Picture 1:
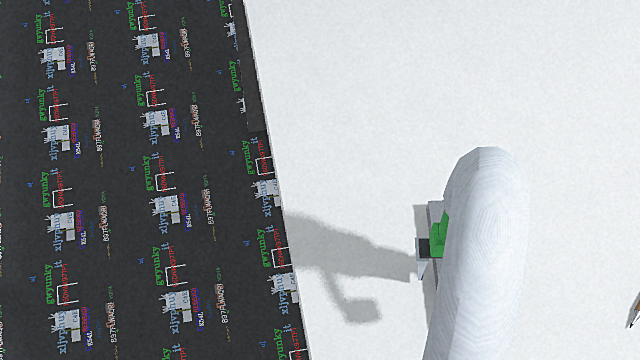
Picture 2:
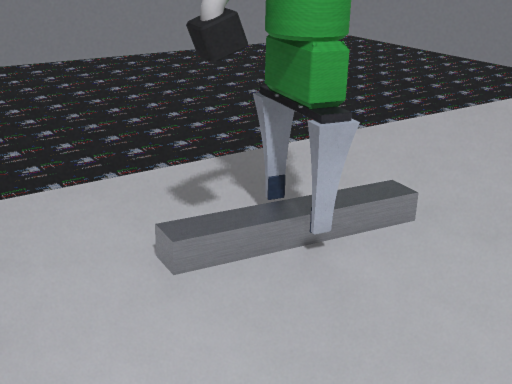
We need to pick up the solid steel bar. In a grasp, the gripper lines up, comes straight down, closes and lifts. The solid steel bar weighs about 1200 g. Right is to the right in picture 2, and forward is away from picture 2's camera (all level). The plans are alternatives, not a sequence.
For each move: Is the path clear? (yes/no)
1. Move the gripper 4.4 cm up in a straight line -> yes
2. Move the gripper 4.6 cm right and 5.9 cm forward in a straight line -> no
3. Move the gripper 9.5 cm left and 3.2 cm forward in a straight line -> no
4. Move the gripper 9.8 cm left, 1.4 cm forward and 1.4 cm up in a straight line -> no
